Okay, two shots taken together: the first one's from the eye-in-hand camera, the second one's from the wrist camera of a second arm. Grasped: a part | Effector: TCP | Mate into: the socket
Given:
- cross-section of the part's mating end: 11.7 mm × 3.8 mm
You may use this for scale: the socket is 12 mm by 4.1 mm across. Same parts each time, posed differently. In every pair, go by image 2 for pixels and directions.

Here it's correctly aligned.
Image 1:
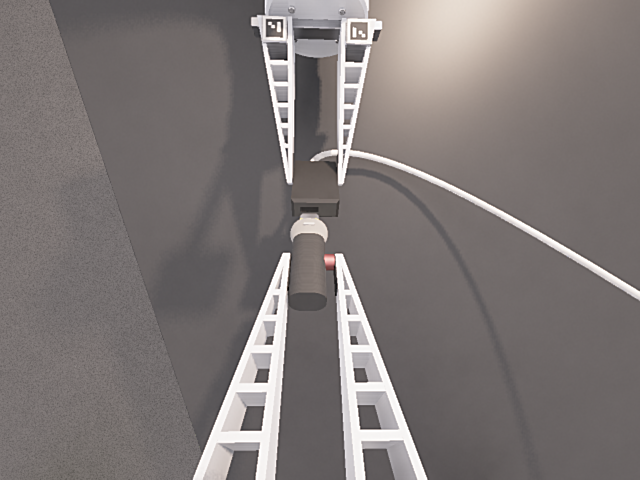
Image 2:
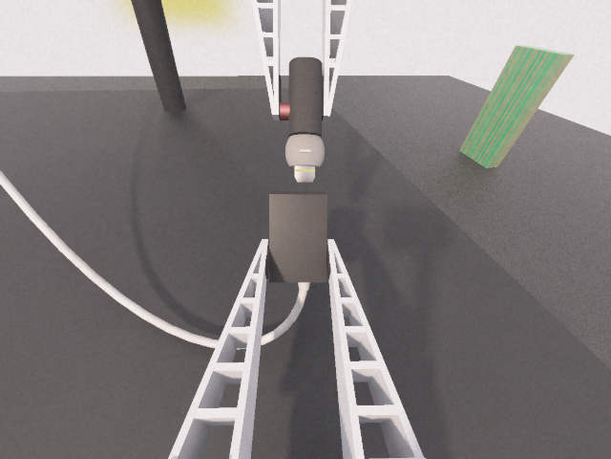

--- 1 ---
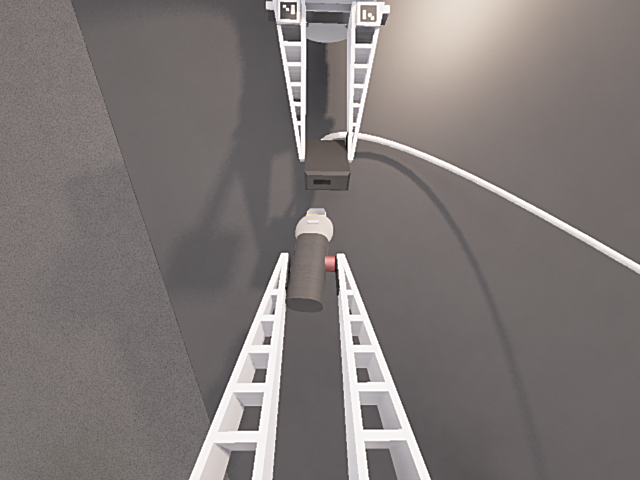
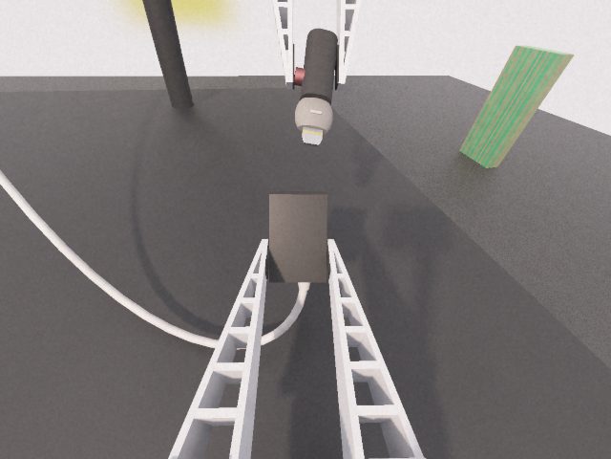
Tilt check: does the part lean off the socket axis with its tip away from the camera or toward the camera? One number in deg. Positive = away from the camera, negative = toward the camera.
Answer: -8

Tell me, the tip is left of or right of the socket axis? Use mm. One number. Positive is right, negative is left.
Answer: 3.4

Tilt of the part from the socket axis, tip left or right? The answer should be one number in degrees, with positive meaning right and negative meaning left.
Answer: -6

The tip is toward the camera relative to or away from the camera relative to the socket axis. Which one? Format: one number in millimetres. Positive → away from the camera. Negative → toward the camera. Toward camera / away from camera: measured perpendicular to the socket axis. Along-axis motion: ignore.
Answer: 2.8

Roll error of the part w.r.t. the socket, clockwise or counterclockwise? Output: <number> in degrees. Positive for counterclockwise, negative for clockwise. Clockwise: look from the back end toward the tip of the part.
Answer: 6
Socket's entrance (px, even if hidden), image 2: x=304, y=192
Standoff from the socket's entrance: 27.7 mm

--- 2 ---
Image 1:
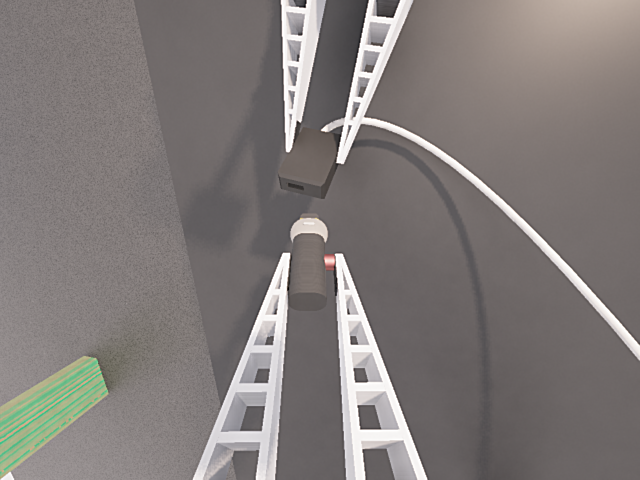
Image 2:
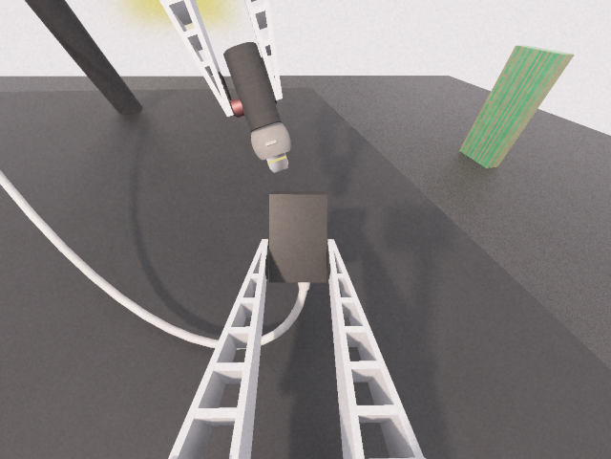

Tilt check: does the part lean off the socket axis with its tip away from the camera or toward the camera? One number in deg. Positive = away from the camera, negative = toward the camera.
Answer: 13

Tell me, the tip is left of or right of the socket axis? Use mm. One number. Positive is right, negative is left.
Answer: -14.2

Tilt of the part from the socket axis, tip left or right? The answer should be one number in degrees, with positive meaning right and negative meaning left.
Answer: 19

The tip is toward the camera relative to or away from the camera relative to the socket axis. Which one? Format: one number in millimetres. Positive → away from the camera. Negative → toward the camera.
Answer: 8.4

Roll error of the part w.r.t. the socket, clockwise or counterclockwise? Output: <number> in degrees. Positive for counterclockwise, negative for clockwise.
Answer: 0
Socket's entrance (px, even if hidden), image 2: x=304, y=192
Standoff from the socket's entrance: 13.7 mm

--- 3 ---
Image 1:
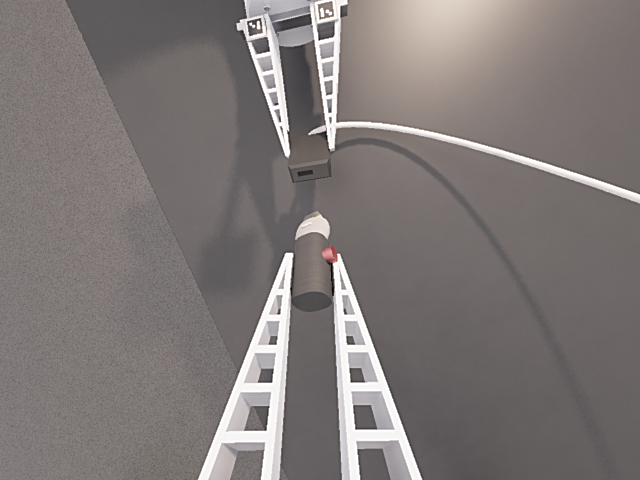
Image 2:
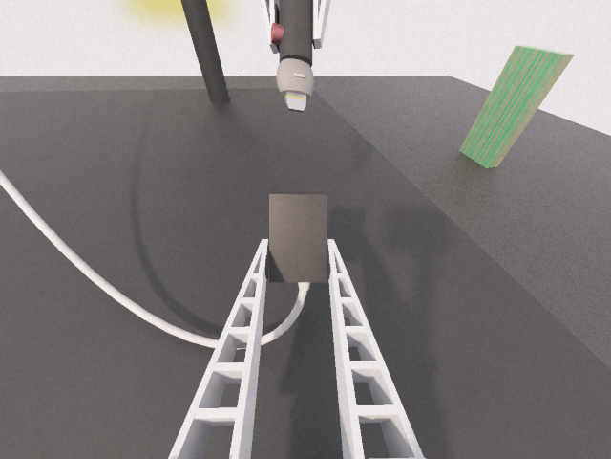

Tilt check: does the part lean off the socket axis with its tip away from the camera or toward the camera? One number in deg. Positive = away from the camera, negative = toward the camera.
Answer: 0

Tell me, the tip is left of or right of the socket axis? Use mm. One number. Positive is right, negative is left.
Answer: -5.5

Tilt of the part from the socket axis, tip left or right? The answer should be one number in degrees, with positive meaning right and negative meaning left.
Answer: 0

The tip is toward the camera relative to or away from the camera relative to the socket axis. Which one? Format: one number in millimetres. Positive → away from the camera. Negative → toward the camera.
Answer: 3.4

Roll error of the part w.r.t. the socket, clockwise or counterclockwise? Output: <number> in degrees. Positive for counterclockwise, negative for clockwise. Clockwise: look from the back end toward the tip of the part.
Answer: 19
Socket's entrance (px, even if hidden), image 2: x=304, y=192
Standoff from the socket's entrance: 47.1 mm
